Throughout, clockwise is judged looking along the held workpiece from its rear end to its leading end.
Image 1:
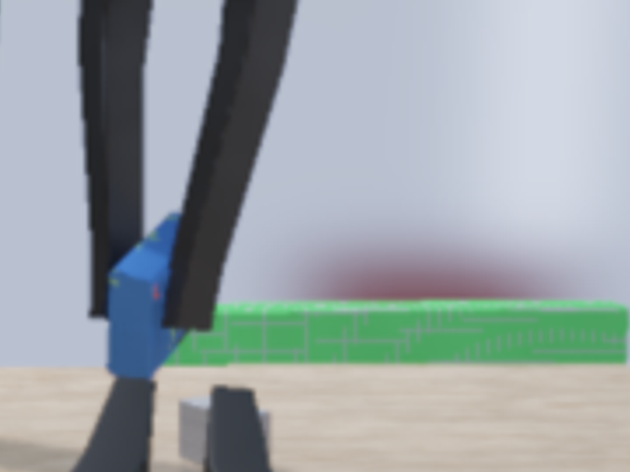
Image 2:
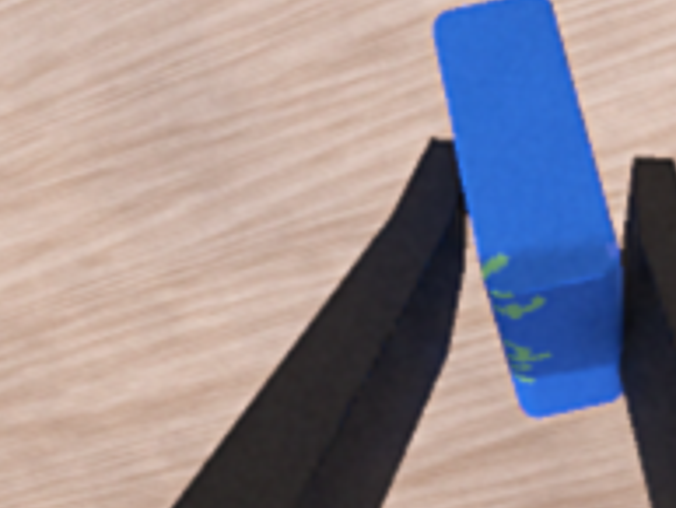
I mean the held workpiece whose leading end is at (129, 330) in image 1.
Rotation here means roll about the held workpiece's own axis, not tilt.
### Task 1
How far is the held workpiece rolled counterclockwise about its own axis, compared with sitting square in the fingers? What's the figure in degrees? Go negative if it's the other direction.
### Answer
17
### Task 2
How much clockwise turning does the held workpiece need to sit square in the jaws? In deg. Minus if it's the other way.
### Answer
17
